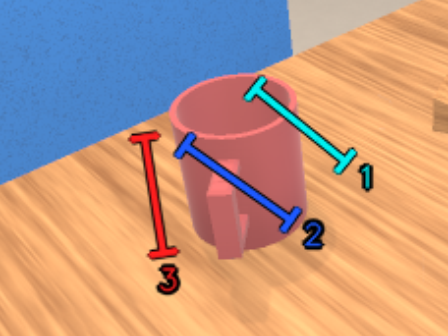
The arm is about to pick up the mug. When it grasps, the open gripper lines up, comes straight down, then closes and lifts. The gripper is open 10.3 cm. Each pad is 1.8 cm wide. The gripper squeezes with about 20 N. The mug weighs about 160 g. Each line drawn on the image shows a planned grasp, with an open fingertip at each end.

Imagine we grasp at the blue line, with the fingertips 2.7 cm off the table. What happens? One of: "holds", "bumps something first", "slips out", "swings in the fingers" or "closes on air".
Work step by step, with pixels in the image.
Open fingertips: (185, 145) and (290, 219)
Way in: clear.
The fingers overlap it by 4.8 cm from their tips.
Width at the pads: 6.8 cm
Once gripped, the pads press on it head-on.
Weight: about 160 g
Center of mass: (242, 174), 0.4 cm horizontally from the middle of where it's gripped
The pads can hold that.
Answer: holds
